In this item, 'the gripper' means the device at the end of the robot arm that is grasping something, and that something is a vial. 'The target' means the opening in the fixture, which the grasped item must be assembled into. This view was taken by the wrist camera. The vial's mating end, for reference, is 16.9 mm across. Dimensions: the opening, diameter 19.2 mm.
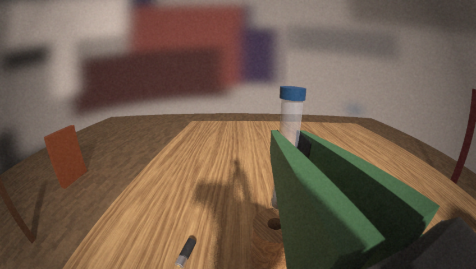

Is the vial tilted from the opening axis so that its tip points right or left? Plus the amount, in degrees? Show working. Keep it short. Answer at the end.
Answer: Tip at (278, 205)
50 mm back along its center line: (284, 166)
If it were straight, that would be at (284, 164)
The difference has a component of 0.8 px right
At about 1.1 px/mm, that's 0.8 / 1.1 = 0.7 mm
Its upper end leans asin(0.7 / 50) = 1° that way, so its tip points left
Answer: left, 1 degree
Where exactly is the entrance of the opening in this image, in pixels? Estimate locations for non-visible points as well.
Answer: (275, 223)
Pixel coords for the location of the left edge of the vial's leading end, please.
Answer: (271, 204)
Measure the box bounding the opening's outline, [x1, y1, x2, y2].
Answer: [267, 217, 283, 229]
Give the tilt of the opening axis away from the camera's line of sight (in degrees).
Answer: 42 degrees
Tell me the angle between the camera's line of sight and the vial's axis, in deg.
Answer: 45 degrees
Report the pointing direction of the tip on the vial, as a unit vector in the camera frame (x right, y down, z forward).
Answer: [0.00, 0.93, 0.37]
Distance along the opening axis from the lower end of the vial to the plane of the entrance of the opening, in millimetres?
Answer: 29.2 mm
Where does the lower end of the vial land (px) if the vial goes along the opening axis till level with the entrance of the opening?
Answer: (274, 223)
